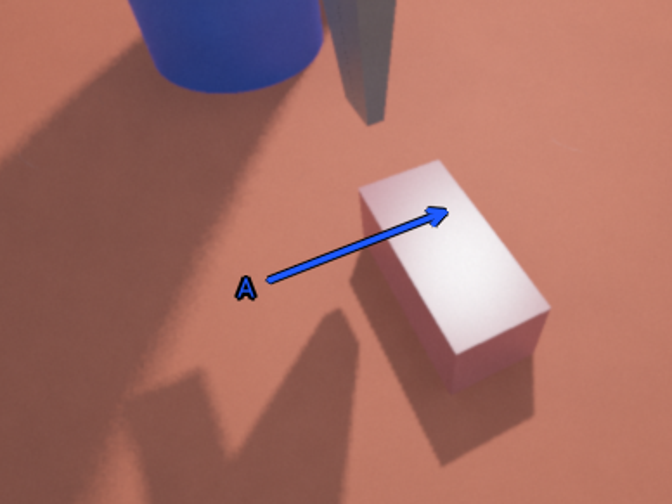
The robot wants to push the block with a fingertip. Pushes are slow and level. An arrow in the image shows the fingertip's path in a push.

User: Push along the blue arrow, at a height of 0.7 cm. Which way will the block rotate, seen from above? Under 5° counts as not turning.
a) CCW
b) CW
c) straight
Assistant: b
